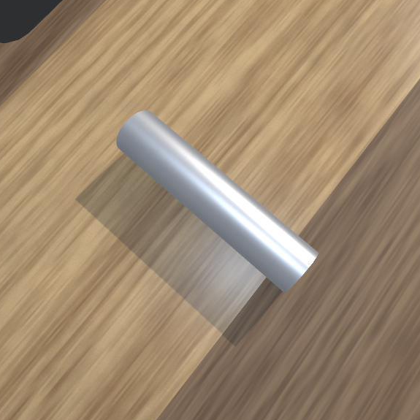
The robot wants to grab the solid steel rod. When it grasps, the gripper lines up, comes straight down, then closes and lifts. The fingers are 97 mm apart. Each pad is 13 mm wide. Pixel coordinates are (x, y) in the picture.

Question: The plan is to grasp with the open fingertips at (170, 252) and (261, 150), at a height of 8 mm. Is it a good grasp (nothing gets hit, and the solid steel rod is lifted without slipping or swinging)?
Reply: Yes.
